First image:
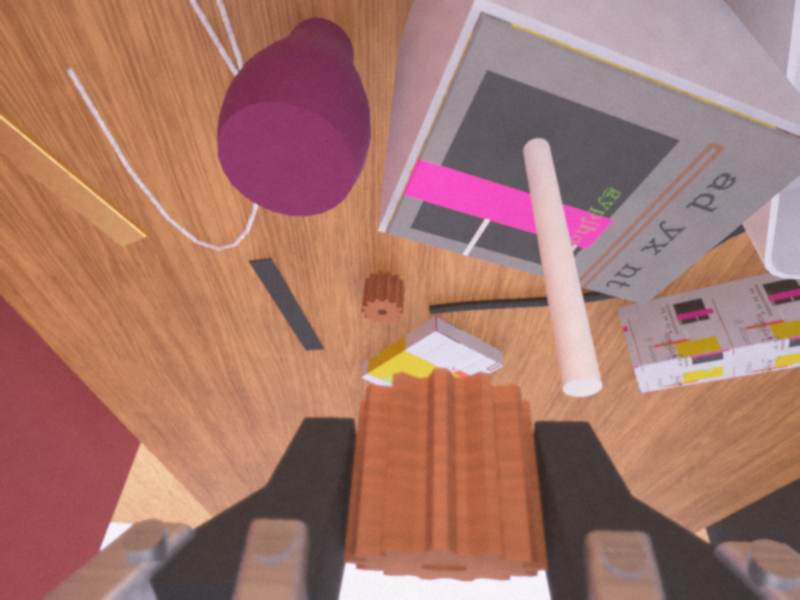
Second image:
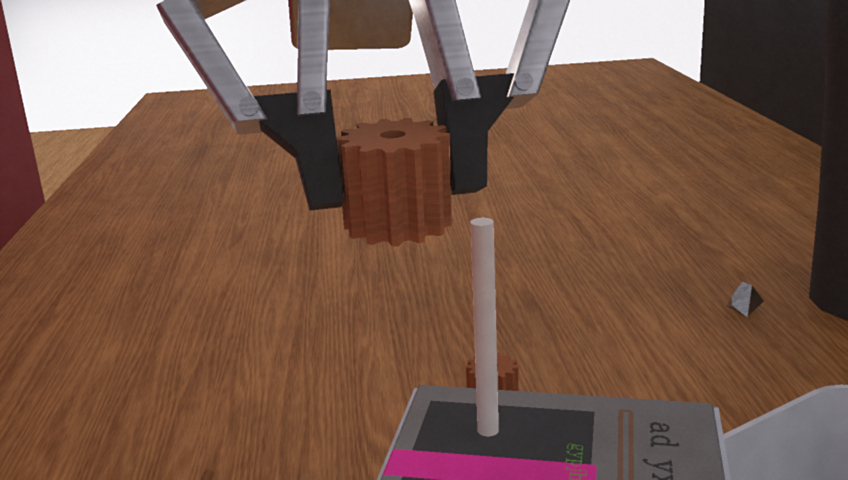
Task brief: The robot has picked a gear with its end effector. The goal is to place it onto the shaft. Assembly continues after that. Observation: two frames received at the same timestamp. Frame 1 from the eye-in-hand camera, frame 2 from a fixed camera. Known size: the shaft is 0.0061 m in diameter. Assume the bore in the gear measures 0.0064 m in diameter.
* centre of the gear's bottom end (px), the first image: [443, 406]
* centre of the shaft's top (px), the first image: [582, 387]
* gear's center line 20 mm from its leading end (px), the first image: [444, 537]
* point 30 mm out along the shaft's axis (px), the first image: [623, 598]
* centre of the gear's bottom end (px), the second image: [398, 223]
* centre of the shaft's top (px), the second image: [481, 221]
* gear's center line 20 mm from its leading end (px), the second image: [393, 149]
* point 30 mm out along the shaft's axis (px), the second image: [478, 110]
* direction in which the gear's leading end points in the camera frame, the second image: [0.04, 0.91, 0.41]
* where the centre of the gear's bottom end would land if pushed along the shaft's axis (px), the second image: [398, 233]
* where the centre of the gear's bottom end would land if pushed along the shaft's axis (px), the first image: [443, 391]

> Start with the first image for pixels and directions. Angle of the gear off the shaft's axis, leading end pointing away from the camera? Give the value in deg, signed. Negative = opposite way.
-3

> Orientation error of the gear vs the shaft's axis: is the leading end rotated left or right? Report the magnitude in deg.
right, 1°

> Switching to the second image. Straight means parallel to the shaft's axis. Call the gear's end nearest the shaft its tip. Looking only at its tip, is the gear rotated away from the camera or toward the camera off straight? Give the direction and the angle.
Away from the camera, 3°
